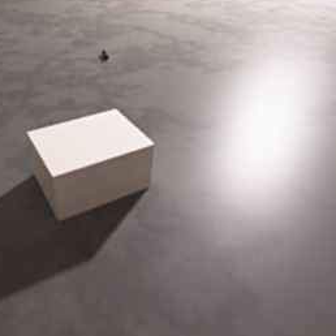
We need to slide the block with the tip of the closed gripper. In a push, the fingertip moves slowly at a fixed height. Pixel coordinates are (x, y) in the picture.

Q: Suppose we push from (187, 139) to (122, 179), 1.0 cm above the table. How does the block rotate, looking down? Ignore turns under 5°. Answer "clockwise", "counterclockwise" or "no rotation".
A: clockwise
